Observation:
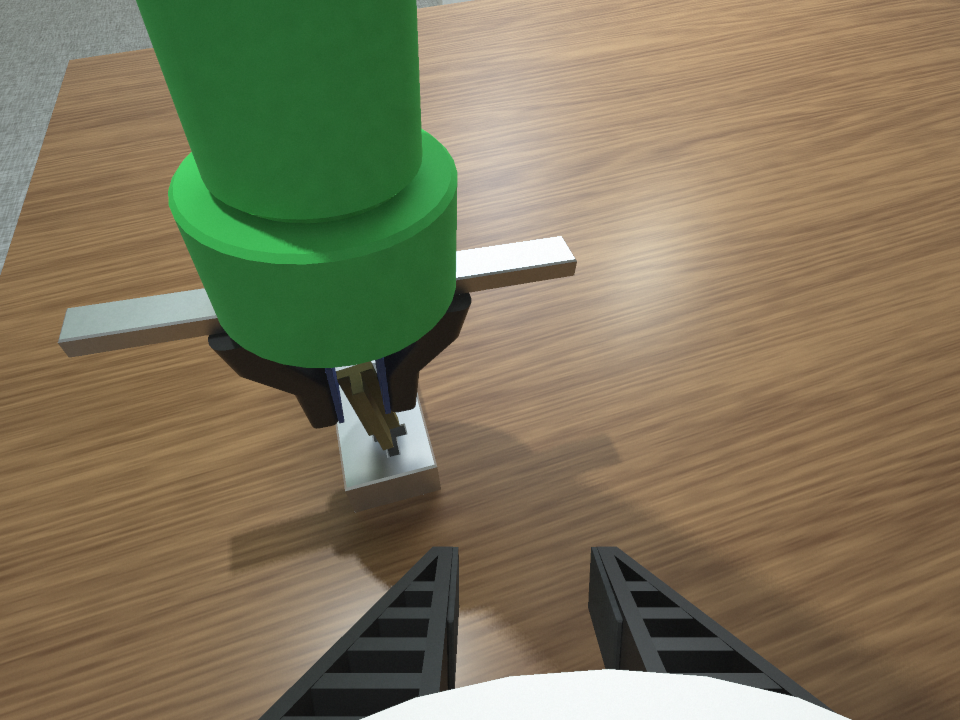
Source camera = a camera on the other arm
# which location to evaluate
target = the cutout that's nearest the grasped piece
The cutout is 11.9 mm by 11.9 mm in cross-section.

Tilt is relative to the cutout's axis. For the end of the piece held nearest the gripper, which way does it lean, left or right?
left
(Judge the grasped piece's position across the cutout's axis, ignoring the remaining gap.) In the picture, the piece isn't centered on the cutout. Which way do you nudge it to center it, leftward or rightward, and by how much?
Rightward, 1.3 mm
